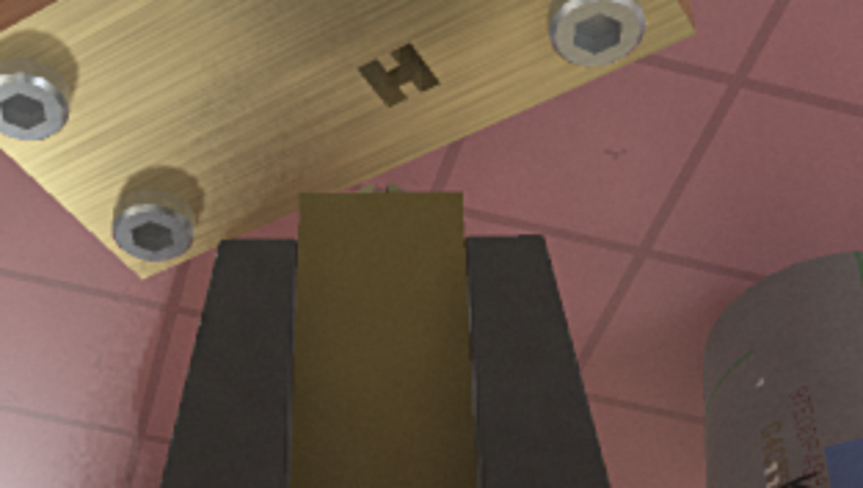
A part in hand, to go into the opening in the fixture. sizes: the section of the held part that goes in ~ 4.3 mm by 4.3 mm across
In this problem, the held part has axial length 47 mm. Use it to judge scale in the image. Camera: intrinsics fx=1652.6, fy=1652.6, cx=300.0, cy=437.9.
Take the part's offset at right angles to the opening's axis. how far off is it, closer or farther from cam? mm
farther, 2.4 mm

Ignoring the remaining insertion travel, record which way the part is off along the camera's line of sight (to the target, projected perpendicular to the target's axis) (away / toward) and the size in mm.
Away, 2.4 mm

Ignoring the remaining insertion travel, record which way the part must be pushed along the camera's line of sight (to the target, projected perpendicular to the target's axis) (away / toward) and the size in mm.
Toward, 2.4 mm

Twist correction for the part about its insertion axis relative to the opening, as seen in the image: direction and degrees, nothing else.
counterclockwise 31°

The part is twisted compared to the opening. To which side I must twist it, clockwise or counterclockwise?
Counterclockwise

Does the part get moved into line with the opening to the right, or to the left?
right

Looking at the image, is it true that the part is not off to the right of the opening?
Yes
